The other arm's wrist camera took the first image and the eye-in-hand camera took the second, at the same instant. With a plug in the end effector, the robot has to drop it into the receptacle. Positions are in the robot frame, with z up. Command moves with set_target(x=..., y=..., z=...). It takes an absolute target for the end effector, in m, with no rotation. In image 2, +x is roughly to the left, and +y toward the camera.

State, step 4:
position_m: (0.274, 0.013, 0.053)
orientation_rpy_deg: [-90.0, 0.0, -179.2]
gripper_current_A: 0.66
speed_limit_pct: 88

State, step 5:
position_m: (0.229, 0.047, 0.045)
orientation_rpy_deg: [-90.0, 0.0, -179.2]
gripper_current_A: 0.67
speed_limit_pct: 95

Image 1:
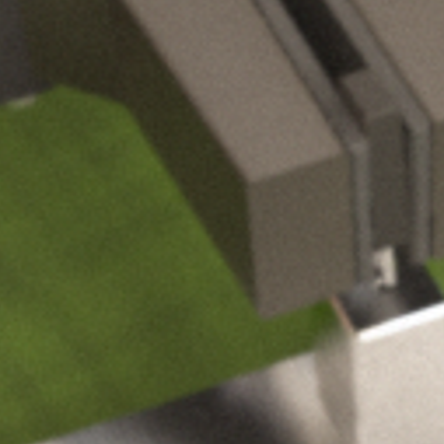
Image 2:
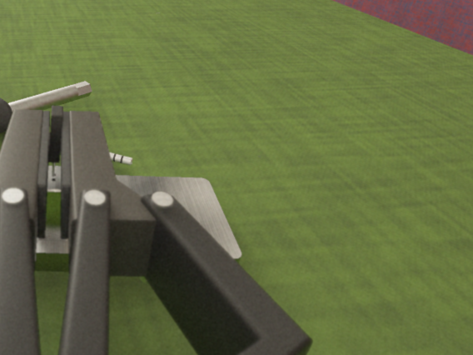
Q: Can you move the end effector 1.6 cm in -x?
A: set_target(x=0.213, y=0.047, z=0.045)
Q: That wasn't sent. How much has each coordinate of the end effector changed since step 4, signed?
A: (-0.045, 0.034, -0.008)
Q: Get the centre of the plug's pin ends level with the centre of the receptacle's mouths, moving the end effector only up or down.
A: set_target(x=0.229, y=0.047, z=0.044)
